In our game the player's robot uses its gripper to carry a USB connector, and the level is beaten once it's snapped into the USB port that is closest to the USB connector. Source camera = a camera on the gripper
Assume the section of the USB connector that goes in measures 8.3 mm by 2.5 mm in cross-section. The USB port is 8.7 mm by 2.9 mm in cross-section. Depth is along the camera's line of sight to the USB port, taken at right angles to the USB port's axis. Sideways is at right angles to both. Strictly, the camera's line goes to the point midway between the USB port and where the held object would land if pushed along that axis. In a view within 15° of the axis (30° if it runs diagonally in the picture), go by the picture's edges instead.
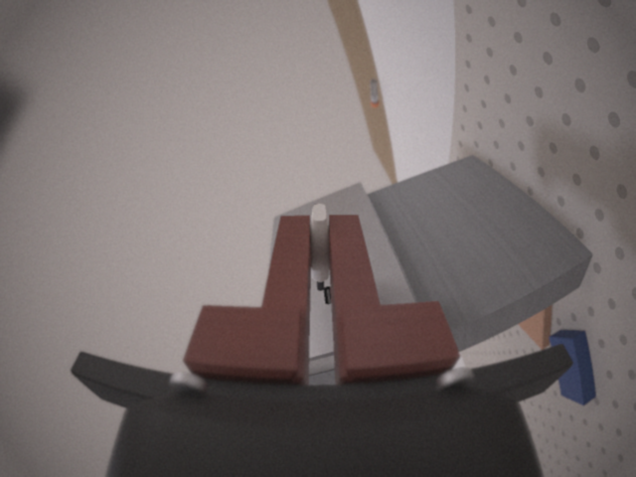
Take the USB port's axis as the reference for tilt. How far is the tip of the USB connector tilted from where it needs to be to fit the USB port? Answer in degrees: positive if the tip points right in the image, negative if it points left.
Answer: -22°
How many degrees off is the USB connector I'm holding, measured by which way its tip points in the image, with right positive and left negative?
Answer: -22°
